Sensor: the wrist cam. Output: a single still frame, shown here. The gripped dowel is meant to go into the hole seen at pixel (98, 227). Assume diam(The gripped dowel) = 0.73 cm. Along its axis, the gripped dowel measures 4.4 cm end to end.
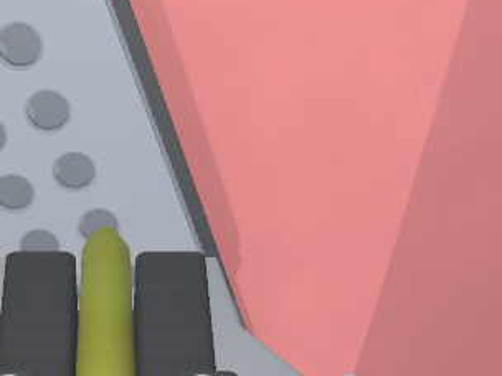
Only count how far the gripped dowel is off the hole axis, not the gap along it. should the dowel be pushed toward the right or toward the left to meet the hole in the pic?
toward the left
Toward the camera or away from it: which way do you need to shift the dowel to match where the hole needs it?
Away
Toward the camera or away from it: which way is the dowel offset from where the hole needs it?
Toward
